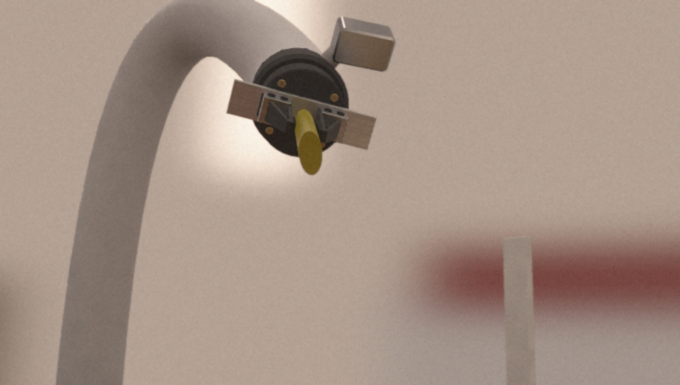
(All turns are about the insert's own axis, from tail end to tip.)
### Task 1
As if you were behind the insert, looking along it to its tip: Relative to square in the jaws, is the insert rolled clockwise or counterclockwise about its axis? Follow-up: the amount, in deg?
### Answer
19 deg clockwise

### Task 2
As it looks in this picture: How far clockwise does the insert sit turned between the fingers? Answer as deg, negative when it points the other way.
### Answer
-19

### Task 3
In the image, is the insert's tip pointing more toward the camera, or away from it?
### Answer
toward

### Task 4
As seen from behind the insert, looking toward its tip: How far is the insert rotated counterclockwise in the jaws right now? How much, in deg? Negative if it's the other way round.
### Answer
-19

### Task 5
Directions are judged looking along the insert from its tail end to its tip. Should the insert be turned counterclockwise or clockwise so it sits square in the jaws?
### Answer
counterclockwise
